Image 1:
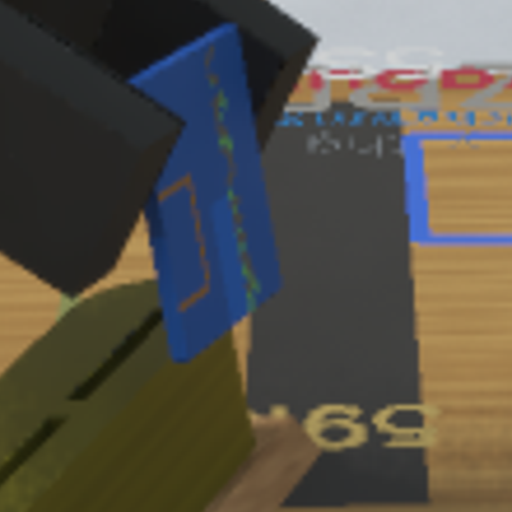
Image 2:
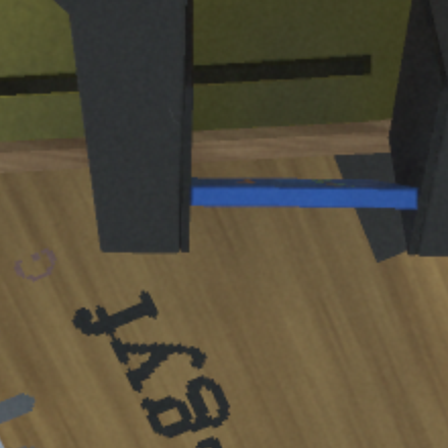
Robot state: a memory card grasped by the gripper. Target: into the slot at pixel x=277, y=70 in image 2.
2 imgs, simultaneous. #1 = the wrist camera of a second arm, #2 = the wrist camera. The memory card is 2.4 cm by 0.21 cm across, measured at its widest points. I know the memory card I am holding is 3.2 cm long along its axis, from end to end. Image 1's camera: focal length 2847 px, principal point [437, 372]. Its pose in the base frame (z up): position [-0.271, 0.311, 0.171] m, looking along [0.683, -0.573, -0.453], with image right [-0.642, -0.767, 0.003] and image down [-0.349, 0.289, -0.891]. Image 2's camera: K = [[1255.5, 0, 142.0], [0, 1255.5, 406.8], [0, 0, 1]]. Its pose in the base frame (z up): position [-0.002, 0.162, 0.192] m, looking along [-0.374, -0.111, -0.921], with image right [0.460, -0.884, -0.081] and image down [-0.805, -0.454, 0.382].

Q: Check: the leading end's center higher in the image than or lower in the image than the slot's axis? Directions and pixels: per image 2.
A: lower

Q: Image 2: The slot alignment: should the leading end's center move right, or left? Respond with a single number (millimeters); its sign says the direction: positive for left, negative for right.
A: 0.5

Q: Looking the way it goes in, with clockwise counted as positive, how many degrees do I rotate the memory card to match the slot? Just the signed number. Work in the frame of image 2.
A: -4

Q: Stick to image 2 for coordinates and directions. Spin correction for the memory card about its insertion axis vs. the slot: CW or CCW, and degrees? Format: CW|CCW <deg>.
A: CCW 4

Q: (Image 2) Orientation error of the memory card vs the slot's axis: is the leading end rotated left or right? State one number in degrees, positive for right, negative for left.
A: -4
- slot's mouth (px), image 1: [120, 353]
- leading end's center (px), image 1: [229, 324]
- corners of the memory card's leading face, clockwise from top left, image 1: [172, 362], [267, 288], [282, 288], [188, 362]
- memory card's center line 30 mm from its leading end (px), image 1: [183, 71]
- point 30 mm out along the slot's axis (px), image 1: [65, 111]
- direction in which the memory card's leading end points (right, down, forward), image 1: [0.15, 0.93, 0.34]
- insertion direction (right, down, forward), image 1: [0.16, 0.90, 0.40]
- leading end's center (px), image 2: [279, 186]
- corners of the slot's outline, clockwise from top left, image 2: [184, 66], [371, 54], [371, 74], [185, 85]
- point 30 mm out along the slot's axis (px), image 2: [281, 57]
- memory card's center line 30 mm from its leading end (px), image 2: [302, 196]
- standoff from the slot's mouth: 3.5 mm
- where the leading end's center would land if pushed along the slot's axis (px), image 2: [279, 185]
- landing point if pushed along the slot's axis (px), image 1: [235, 352]

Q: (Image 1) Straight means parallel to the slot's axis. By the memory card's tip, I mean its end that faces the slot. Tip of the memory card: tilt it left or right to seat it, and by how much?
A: Right by 2°

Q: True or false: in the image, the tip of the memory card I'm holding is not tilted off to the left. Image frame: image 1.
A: False

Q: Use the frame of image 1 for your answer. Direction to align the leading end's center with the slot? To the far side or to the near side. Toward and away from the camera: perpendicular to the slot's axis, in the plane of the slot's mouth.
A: far side

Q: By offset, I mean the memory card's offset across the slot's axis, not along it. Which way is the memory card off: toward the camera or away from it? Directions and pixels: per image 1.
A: Toward the camera, 7.3 mm.
